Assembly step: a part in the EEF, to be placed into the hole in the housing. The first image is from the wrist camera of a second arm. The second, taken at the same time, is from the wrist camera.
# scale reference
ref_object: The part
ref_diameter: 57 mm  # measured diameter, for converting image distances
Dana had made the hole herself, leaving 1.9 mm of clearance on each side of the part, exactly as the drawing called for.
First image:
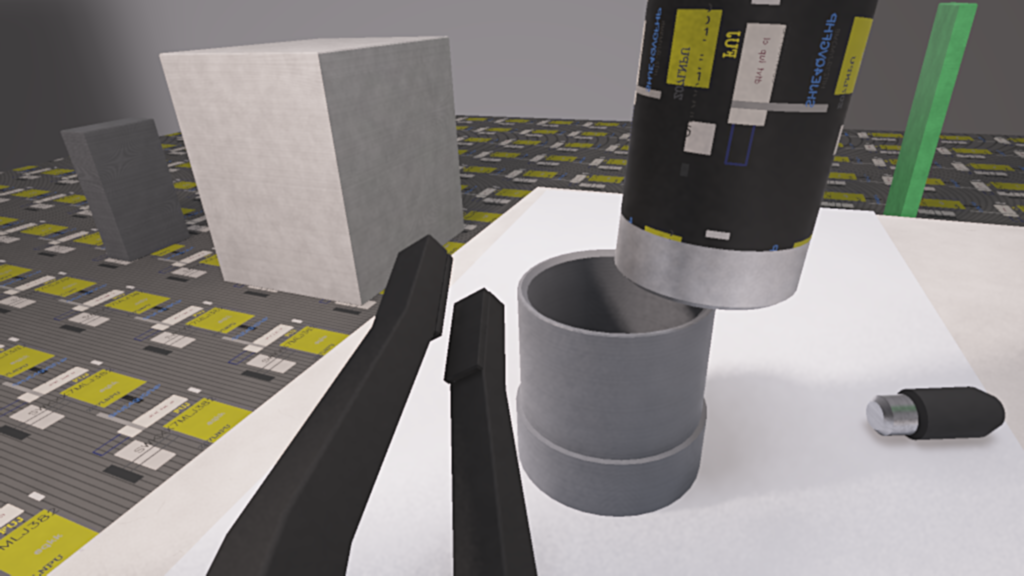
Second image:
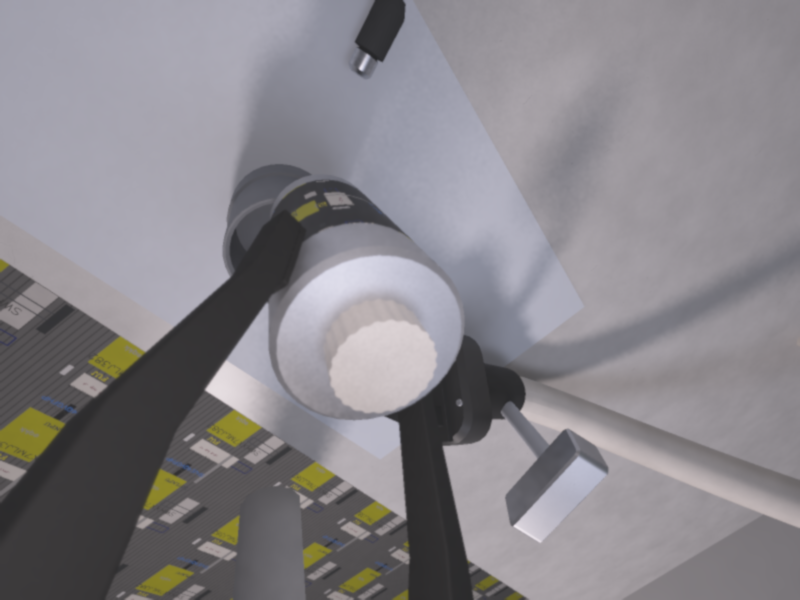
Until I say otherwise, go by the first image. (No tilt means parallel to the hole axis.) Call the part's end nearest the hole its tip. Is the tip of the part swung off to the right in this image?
No.
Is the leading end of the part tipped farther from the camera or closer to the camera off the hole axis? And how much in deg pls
3° closer
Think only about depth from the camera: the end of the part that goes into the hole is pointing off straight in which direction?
Toward the camera
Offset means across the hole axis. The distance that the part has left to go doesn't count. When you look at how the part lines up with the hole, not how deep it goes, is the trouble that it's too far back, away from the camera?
No
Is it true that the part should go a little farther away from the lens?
Yes
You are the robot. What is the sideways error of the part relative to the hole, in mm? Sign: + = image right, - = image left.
+28 mm
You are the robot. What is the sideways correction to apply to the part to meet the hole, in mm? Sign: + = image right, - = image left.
-28 mm
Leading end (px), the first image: [701, 273]
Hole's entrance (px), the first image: [614, 285]
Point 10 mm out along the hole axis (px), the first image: [615, 259]
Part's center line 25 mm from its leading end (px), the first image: [716, 199]
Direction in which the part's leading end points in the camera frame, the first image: [-0.05, 0.91, 0.42]
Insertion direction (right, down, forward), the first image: [0.03, 0.89, 0.45]
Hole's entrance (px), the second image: [286, 255]
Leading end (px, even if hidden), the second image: [323, 227]
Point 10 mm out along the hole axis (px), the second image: [286, 262]
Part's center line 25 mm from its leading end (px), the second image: [328, 240]
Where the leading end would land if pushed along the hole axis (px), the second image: [321, 222]
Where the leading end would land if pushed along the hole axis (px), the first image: [698, 294]
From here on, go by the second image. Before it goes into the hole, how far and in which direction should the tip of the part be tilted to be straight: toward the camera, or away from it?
5° toward the camera
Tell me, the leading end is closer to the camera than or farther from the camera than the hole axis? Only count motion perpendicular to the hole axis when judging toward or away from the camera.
Closer
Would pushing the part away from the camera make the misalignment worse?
No
